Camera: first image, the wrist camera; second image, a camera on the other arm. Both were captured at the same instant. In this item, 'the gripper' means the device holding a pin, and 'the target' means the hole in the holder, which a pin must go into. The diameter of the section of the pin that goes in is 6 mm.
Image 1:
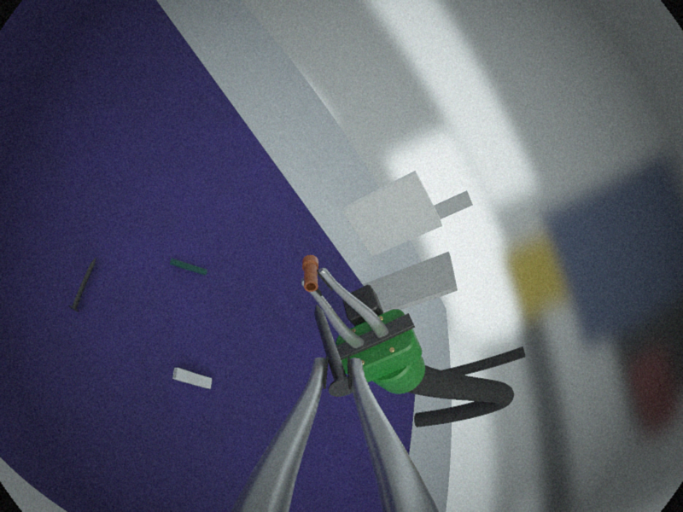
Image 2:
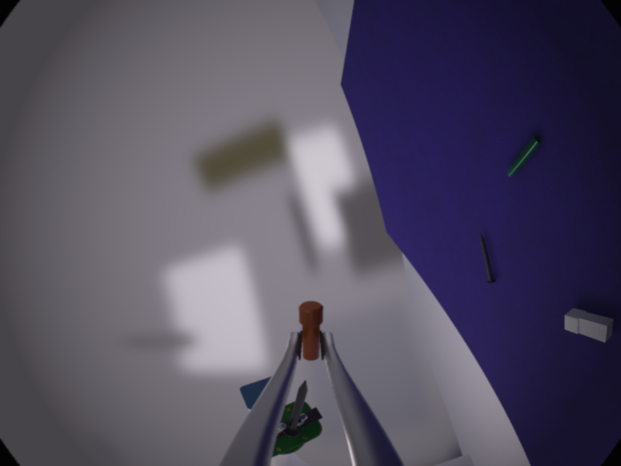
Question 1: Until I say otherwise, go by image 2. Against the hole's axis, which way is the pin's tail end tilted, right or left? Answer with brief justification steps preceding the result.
Tip at [305, 380]
50 mm back along its center line: [293, 422]
If it were straight, that would be at [306, 424]
The difference has a component of 12.4 px left
At about 1.38 px/mm, that's 12.4 / 1.38 = 9.0 mm
Its tail end leans asin(9.0 / 50) = 10° that way, so its tip points right
So: left
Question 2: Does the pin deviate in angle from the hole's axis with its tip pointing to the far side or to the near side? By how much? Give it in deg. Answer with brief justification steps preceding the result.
Tip at [305, 380]
50 mm back along its center line: [293, 422]
If it were straight, that would be at [306, 424]
The difference has a component of 1.5 px to the far side
At about 1.02 px/mm, that's 1.5 / 1.02 = 1.5 mm
Its tail end leans asin(1.5 / 50) = 2° that way, so its tip points to the near side
So: near side, 2°
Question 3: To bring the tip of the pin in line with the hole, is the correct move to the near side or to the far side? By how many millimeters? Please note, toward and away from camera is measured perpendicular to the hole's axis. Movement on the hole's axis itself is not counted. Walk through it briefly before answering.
Image 2: tip at [305, 380], hole at [310, 356]
Image 1: tip at [316, 305], hole at [310, 286]
Let g be the gap along the axis, d the offset away from image 2's camera, and s the offset to the right in image 2
s ≈ -3.2 mm
In image 2 it looks 15.7 mm out along the axis: 0.77 g - 0.63 d - 0.01 s = 15.7
In image 1 it looks 3.1 mm across the axis (right is positive): -0.51 d - 0.86 s = 3.1
Solving: g = 19.8 mm, d = -0.7 mm
So: far side, 0.7 mm
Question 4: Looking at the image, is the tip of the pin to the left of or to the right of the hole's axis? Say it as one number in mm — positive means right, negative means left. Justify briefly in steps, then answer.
Tip at [305, 380], hole at [310, 356]
Gap along the axis ≈ 19.8 mm
Pushed straight in, it lands at [305, 356]
Its miss has a component of 5.8 px left
Scale that way ≈ 1.8 px/mm
Offset = 5.8 / 1.8 = 3.2 mm
So: -3.2
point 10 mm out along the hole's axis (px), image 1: [311, 296]
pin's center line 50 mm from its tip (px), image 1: [336, 365]
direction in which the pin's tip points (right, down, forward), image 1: [-0.26, -0.41, 0.88]
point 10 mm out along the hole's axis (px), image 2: [310, 368]
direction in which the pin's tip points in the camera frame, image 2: [0.18, -0.97, -0.18]
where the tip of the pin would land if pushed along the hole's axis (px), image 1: [315, 285]
